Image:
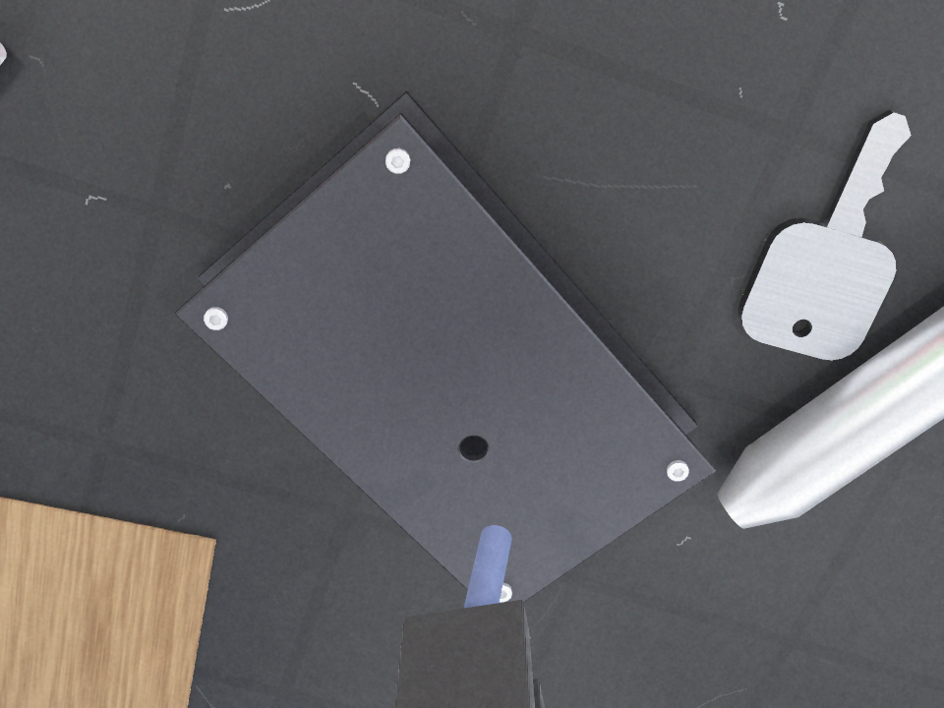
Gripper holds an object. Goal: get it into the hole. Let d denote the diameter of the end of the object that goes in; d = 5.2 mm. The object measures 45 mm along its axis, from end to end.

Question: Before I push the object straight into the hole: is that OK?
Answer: No. Tilt the object's rear end 10° to the right and 8° nearer to the camera, pivoting on its leading end. Move the object 3.7 mm to the left and 0.8 mm further from the camera. Then guide it straight in.
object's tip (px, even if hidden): (496,535)
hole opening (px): (473,449)
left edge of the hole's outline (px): (459,449)
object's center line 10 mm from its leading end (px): (487,578)
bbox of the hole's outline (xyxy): [459, 436, 488, 461]
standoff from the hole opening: 30.3 mm
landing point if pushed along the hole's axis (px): (492,445)
